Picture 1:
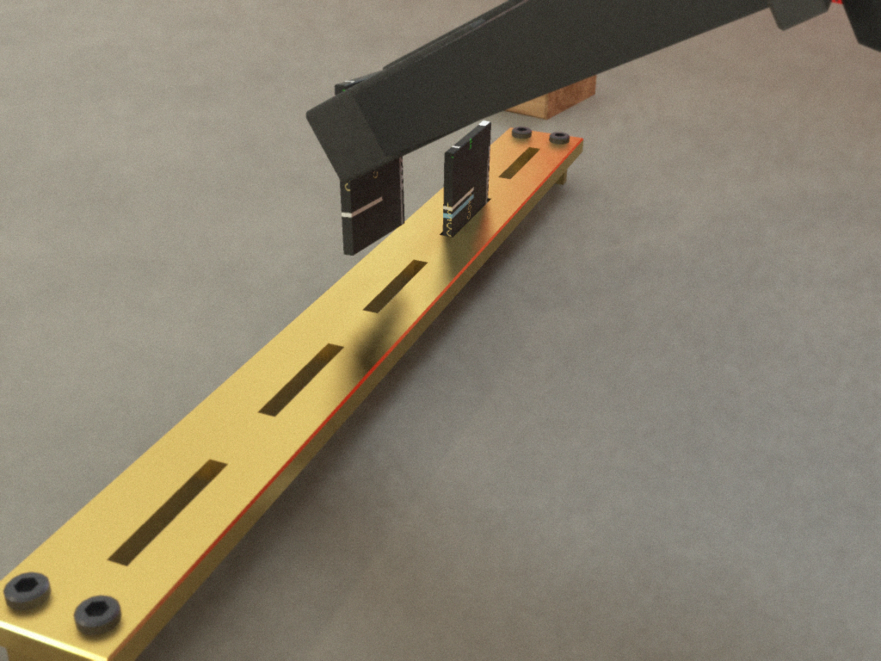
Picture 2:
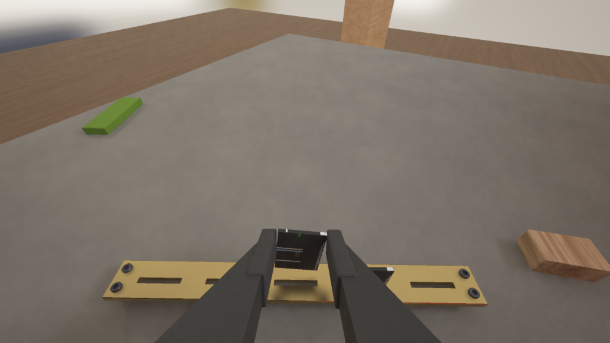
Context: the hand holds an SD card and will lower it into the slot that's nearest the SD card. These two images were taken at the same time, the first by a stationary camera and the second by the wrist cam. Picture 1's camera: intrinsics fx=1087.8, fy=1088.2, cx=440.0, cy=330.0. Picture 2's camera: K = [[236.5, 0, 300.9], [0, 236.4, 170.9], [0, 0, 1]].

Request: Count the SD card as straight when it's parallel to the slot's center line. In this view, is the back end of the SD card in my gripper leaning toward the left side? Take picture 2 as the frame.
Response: No

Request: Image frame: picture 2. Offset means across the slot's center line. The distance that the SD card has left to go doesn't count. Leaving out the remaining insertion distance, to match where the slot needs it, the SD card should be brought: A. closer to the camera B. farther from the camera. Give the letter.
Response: A

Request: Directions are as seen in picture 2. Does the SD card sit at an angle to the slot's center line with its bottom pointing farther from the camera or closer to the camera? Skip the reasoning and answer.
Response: closer
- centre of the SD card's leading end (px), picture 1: (375, 238)
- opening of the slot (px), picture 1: (396, 285)
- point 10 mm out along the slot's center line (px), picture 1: (396, 239)
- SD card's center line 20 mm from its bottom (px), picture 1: (371, 138)
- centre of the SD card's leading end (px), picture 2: (295, 267)
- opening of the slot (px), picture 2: (295, 282)
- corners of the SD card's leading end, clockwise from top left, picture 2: (274, 264), (316, 267), (317, 270), (274, 267)
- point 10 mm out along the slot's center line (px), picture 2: (295, 275)
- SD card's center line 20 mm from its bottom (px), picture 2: (300, 246)
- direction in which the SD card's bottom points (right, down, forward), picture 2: [-0.12, 0.78, 0.61]
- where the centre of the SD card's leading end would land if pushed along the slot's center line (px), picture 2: (296, 274)
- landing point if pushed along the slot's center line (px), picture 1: (376, 280)

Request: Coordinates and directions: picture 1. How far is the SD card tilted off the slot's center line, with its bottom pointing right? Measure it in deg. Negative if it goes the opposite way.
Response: 2

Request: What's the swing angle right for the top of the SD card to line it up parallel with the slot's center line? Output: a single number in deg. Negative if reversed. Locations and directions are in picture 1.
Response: 2

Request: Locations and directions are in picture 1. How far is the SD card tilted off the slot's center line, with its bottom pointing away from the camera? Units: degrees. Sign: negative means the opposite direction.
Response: -8

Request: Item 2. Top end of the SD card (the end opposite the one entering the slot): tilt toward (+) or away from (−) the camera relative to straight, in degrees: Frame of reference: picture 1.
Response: -8°
